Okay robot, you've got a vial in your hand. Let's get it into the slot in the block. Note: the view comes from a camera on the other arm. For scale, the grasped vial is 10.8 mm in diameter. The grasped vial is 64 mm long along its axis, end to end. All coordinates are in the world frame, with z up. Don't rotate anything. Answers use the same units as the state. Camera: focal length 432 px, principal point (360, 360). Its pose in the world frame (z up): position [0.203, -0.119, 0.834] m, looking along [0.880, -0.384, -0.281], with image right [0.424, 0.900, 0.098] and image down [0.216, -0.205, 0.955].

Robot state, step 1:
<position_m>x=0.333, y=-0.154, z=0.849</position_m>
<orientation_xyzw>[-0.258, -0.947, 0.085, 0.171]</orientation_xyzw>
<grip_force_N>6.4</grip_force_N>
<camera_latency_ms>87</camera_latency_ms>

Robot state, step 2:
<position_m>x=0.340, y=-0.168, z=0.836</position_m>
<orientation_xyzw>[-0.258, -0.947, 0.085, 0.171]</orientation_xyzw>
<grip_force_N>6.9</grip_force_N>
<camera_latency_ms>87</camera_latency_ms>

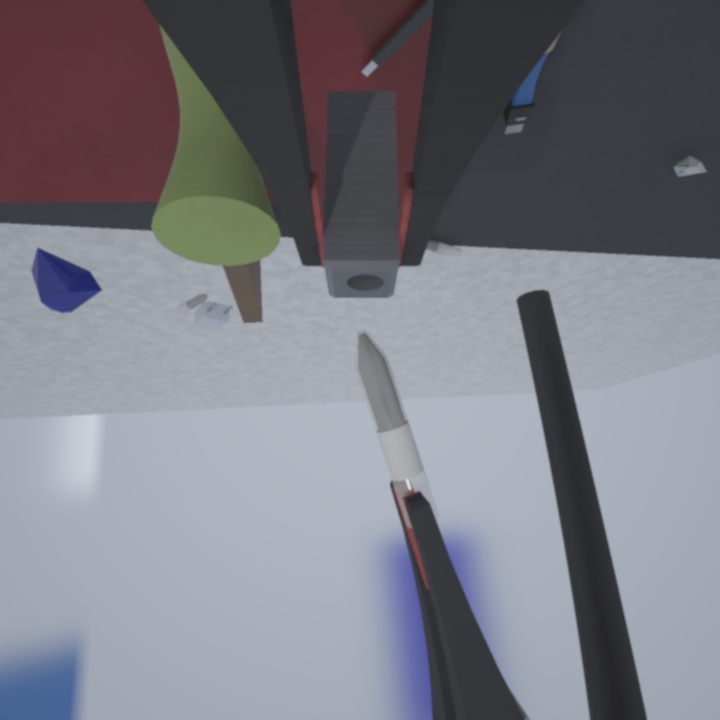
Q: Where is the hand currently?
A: x=0.340, y=-0.168, z=0.836

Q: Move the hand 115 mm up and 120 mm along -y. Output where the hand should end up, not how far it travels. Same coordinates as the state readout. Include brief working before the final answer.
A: Now at x=0.340, y=-0.168, z=0.836
Move by x=0.000, y=-0.120, z=0.115
x: 0.340 + 0.000 = 0.340
y: -0.168 - 0.120 = -0.288
z: 0.836 + 0.115 = 0.951
Final answer: x=0.340, y=-0.288, z=0.951

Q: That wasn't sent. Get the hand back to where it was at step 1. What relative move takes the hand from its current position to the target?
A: x=-0.007, y=0.014, z=0.013
